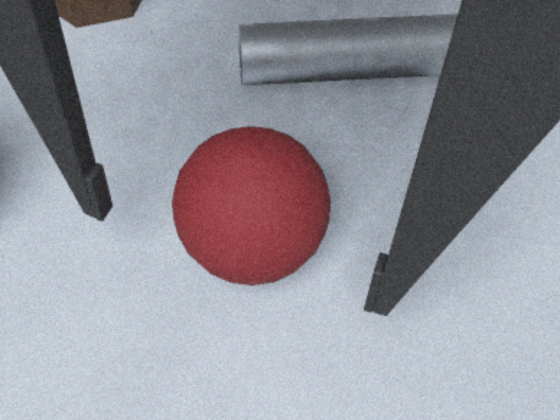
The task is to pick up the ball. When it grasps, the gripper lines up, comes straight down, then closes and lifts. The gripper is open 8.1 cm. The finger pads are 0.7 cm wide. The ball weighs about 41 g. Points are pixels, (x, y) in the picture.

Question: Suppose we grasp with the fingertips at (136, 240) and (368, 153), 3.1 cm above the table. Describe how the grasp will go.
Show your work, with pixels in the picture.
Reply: Way in: clear.
The fingers overlap it by 2.0 cm from their tips.
Width at the pads: 4.8 cm
Once gripped, the pads press on it about 10° from head-on.
Weight: about 41 g
Center of mass: (251, 204), 0.1 cm horizontally from the middle of where it's gripped
The pads can hold that.
Answer: It's held firmly, and lifts cleanly.
